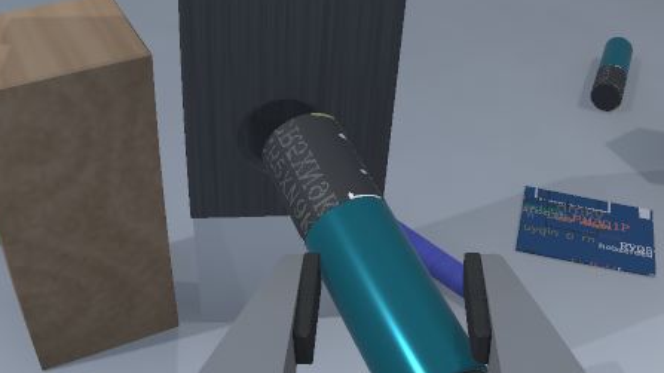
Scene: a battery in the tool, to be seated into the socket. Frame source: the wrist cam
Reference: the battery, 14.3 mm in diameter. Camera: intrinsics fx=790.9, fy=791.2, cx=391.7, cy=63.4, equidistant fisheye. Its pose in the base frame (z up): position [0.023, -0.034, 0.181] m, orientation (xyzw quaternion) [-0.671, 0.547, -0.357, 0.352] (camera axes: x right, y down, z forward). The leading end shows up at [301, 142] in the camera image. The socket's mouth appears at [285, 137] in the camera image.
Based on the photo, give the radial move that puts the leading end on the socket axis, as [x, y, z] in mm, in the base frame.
[-0.5, 1.6, -7.8]
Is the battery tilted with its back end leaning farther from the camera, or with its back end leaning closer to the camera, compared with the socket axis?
farther
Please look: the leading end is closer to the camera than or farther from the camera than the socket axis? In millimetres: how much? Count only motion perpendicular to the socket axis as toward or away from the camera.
8 mm closer
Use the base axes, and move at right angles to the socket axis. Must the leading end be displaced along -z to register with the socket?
yes
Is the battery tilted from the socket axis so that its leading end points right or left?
left
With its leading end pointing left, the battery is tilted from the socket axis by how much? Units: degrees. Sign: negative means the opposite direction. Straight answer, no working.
16
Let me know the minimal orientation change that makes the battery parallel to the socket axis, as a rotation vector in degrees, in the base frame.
[-4, 10, -17]
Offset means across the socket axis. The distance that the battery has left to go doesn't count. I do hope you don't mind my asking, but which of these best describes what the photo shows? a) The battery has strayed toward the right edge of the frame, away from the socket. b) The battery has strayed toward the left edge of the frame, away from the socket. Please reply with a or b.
a
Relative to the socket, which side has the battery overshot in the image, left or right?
Right
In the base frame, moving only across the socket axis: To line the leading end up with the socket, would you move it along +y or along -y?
+y
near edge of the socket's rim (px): [280, 104]
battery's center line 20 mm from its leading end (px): [350, 233]
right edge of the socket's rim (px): [325, 132]
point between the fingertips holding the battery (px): [392, 267]
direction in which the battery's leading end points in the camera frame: [-0.44, -0.63, 0.63]
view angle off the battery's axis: 52°
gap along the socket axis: 12 mm
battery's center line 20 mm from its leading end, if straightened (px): [313, 222]
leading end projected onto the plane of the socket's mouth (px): [295, 102]
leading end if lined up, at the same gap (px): [290, 179]
